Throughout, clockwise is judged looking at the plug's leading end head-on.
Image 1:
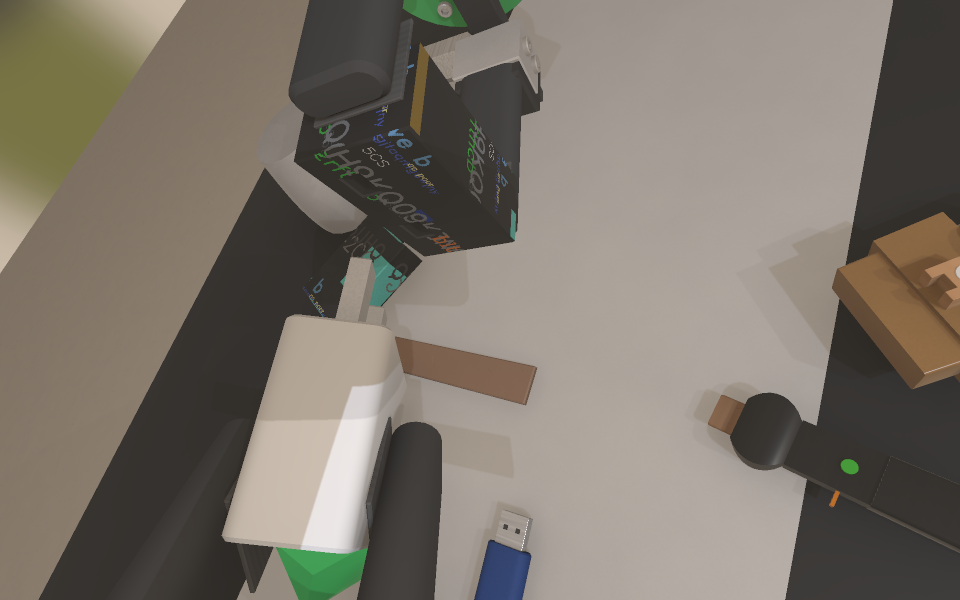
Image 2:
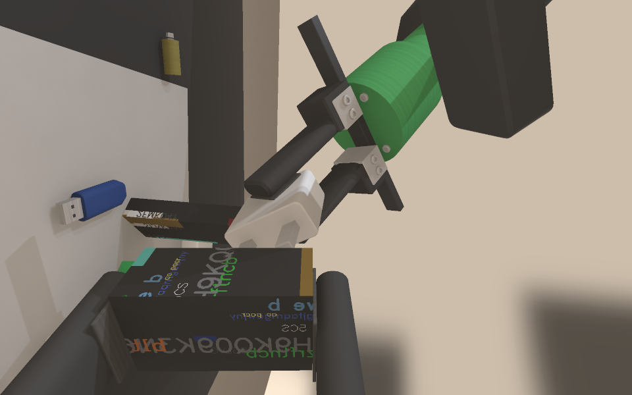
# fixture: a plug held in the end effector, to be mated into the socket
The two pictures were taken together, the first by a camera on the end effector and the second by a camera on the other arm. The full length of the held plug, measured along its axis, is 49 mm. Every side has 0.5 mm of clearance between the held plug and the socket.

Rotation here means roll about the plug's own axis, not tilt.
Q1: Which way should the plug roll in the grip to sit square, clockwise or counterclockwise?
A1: Clockwise

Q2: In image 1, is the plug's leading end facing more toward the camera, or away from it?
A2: Away
